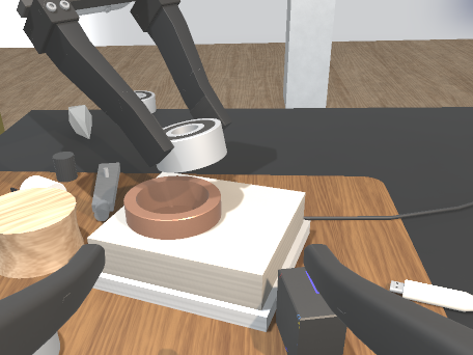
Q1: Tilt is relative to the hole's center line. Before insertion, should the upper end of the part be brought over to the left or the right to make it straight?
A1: right
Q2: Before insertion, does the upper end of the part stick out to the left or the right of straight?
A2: left
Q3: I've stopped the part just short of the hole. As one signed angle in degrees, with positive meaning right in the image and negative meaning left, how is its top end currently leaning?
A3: -10°
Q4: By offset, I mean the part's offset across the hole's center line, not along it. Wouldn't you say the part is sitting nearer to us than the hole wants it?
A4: No
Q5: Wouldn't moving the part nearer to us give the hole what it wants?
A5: Yes
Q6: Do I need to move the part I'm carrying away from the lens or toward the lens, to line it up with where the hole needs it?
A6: I need to move it toward the lens.
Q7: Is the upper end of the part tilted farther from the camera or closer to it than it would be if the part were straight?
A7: farther
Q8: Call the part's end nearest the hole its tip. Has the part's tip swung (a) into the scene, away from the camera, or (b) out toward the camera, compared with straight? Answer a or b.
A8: b
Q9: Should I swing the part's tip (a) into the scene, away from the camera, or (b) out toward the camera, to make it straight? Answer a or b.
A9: a
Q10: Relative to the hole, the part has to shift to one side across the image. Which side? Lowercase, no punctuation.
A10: left
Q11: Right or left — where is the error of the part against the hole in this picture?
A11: Right
